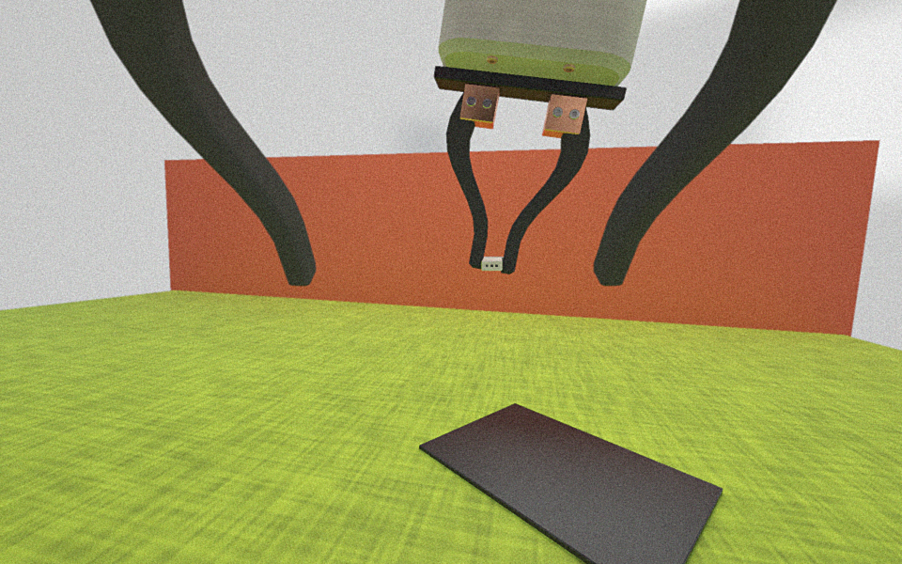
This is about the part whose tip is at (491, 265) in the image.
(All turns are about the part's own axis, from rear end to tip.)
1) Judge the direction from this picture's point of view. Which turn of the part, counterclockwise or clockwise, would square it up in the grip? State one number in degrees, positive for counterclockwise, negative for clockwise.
-11
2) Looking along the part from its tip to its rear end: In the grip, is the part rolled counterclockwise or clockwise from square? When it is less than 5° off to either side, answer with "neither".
counterclockwise
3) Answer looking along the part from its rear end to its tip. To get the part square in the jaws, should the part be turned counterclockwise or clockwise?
counterclockwise
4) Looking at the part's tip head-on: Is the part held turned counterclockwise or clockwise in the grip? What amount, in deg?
counterclockwise, 11°
